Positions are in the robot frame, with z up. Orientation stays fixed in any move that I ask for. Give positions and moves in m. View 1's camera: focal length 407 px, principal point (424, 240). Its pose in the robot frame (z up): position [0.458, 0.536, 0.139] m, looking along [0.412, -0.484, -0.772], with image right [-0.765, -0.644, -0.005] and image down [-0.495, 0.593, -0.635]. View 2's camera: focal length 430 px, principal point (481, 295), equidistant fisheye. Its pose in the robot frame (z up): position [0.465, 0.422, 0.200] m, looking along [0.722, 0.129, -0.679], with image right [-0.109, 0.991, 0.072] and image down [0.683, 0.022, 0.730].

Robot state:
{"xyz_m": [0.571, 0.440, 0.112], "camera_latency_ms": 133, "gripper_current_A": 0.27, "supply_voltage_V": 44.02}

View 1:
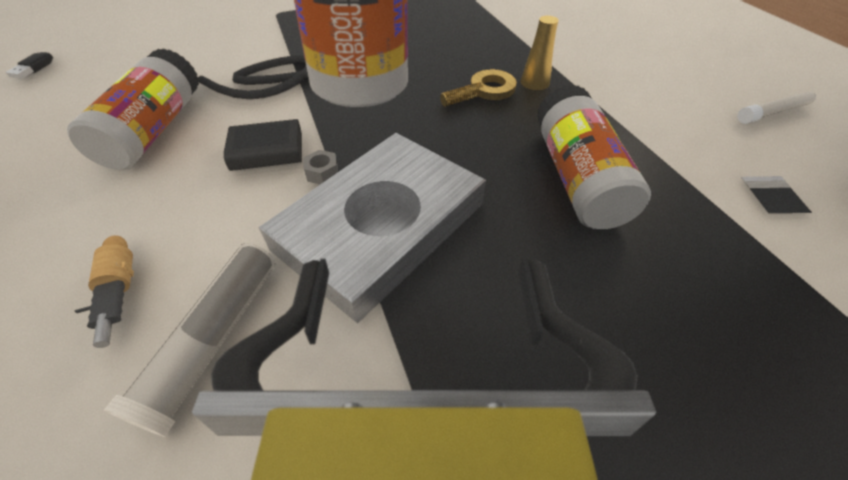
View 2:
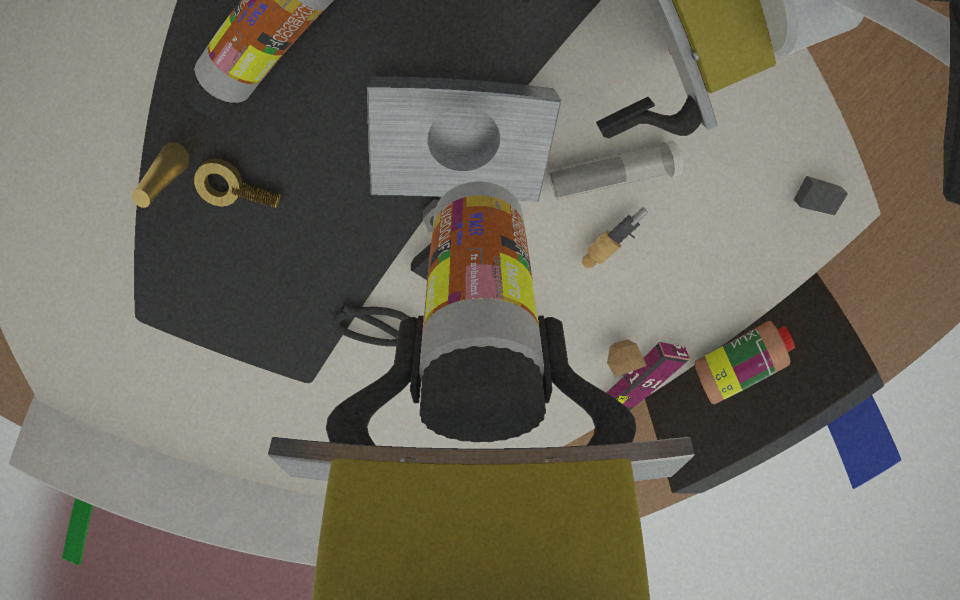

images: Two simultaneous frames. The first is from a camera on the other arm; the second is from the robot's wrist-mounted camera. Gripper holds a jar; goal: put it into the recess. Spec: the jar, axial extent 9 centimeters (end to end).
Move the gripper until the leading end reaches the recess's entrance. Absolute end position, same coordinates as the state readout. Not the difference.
[0.570, 0.437, 0.044]
